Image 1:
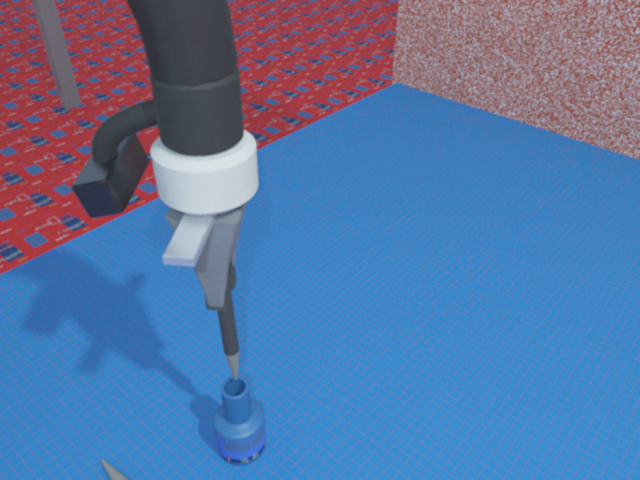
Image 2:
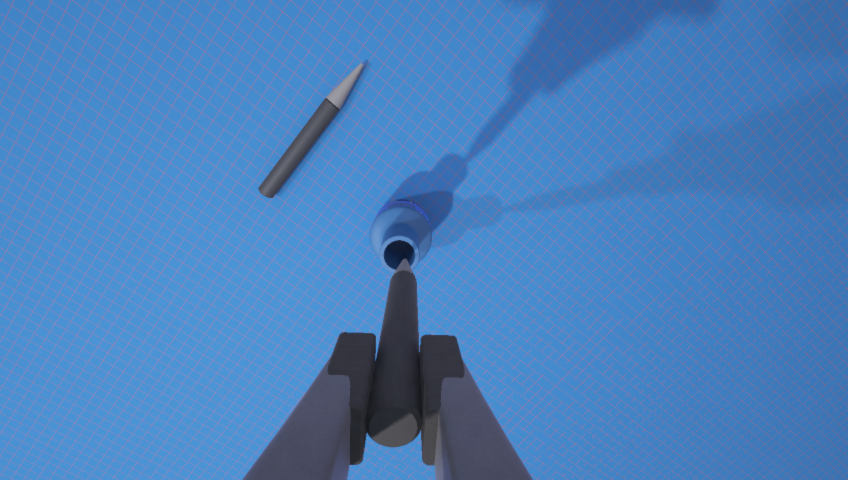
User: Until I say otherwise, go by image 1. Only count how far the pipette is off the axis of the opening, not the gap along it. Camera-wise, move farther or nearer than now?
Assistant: Nearer

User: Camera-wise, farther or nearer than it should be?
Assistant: Farther

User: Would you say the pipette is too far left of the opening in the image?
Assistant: No

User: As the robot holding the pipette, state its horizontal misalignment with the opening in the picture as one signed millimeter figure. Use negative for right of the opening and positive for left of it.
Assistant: -1.6 mm

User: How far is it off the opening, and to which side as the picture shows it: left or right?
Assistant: 1.6 mm to the right
